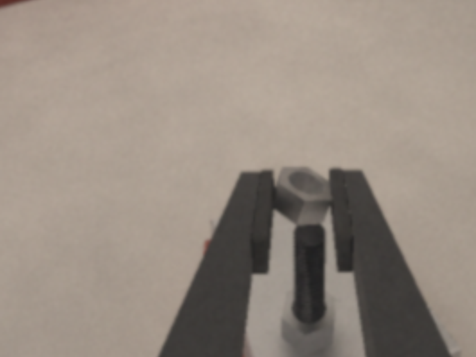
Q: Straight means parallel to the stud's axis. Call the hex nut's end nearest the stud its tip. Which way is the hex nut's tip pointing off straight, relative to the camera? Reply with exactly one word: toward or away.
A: toward

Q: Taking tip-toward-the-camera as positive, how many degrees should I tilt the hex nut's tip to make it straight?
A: -5.6 degrees

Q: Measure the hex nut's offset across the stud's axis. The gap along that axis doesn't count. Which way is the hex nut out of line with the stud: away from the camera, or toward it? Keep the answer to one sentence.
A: It is out of line away from the camera.

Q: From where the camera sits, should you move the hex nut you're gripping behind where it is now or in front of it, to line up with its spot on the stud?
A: In front

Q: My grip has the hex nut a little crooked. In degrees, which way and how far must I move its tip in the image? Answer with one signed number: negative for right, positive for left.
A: -17.3°

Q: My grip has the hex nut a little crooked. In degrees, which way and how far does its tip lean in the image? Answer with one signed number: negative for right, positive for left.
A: 17.3°

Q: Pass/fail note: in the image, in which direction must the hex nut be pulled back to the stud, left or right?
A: Right
